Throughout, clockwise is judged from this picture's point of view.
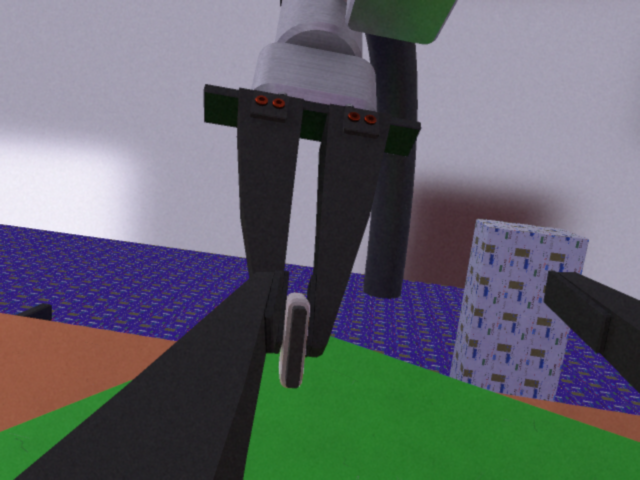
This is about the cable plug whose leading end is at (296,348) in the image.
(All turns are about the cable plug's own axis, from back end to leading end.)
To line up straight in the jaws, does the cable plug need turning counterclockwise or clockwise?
Clockwise
